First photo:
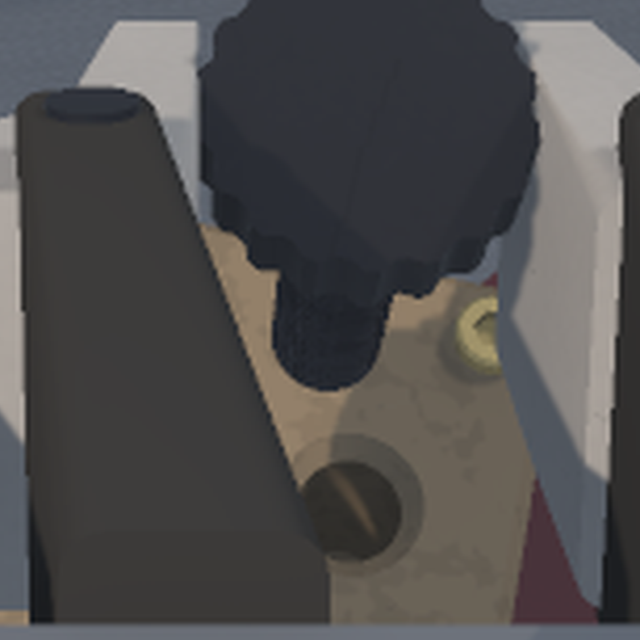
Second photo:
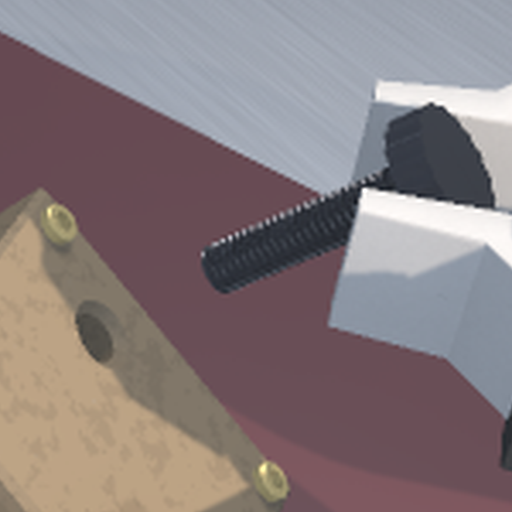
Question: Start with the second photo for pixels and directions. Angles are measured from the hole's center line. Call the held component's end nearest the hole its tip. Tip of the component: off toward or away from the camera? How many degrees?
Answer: Toward, 3°
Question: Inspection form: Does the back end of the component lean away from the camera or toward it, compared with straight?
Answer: The back end leans 3° away from the camera.
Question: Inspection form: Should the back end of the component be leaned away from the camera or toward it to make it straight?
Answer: The back end should be leaned 3° toward the camera.
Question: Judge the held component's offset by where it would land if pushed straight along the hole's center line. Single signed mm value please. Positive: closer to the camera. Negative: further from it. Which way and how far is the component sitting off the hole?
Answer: 3.9
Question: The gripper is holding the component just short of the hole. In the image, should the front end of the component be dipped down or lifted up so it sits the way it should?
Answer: down
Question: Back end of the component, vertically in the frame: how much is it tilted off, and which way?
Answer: 5°, down
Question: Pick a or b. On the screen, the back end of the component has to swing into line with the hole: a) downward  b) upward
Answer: b
